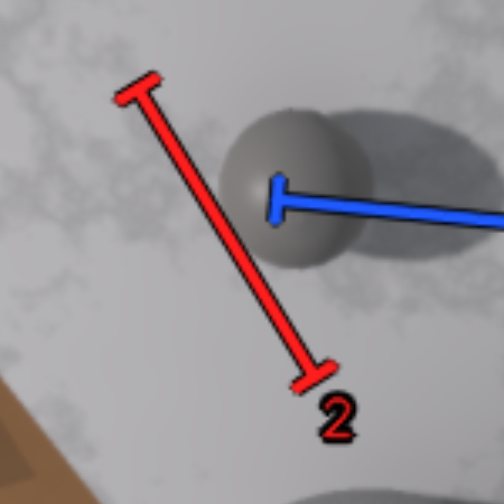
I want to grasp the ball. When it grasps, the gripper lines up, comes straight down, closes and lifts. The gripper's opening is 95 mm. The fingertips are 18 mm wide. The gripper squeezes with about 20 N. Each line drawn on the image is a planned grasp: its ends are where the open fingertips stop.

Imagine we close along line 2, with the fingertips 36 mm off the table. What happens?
It slips out as the fingers close.
